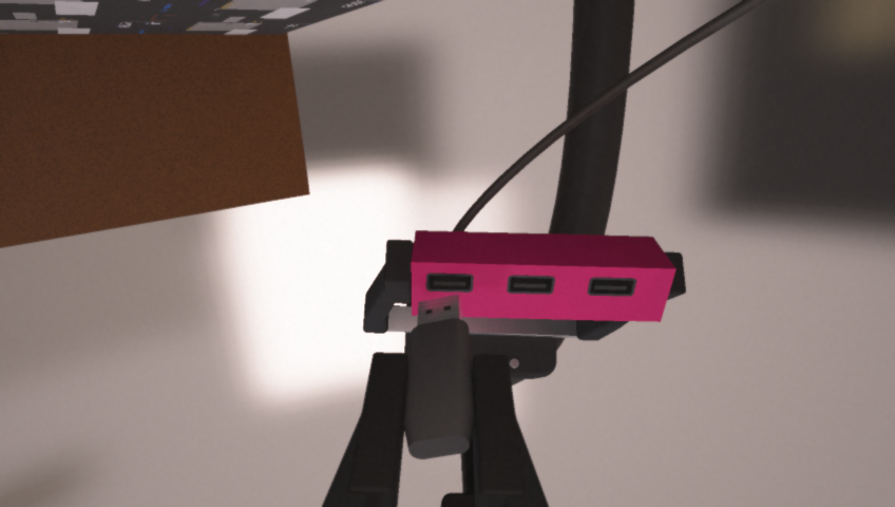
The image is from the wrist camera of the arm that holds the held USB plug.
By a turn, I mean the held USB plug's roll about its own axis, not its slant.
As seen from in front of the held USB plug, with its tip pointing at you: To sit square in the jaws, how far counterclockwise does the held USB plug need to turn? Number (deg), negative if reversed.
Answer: 15
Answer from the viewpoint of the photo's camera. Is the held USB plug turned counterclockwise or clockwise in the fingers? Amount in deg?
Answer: 15° counterclockwise
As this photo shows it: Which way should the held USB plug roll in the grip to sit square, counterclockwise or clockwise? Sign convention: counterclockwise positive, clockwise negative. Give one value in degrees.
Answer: -15
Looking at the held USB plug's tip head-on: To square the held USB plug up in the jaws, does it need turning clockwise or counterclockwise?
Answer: counterclockwise
